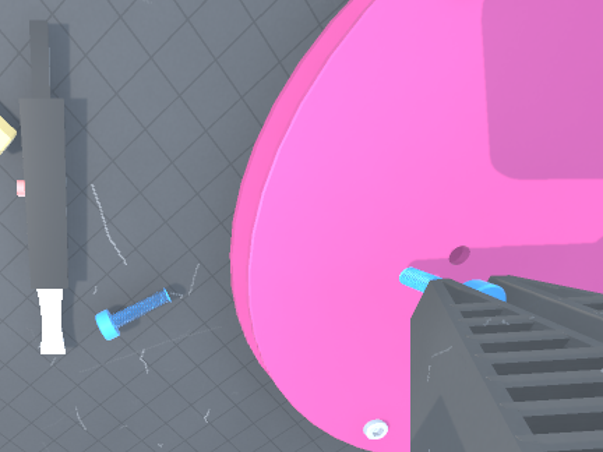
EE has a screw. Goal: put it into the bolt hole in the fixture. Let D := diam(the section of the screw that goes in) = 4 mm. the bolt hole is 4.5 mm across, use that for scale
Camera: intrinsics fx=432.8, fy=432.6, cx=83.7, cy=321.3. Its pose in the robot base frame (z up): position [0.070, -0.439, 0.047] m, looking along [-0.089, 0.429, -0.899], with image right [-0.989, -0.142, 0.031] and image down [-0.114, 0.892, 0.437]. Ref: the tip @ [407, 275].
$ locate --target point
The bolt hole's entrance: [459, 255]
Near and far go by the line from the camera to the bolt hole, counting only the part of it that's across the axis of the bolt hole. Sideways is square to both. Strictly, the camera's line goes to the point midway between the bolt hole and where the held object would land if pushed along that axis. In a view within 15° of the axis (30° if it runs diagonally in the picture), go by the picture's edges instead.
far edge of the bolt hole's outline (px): [467, 258]
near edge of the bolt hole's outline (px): [451, 252]
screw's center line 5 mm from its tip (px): [425, 282]
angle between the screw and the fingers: 14.1°
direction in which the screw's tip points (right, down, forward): [-0.02, -0.38, 0.93]
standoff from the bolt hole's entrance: 5.3 mm
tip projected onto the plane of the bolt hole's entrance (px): [391, 267]
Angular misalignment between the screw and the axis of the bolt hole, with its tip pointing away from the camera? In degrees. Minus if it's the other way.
1.7
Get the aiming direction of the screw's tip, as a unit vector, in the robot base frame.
[-0.02, 0.07, -1.00]
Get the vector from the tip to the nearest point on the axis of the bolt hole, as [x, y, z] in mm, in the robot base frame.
[-14.2, -4.9, 0.0]
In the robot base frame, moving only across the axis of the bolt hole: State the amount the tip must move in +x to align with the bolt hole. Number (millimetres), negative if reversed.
-14.2
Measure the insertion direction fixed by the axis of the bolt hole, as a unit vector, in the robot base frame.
[0.00, 0.00, -1.00]
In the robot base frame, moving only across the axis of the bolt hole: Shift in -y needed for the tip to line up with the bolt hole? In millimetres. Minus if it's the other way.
4.9
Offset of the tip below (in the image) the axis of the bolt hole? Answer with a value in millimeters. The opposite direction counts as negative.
7.9
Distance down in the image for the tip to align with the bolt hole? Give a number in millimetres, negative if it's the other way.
-7.9
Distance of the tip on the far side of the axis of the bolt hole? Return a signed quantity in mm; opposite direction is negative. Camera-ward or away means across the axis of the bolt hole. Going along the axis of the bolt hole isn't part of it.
-12.8
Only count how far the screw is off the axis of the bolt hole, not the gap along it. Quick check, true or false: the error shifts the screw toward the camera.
True
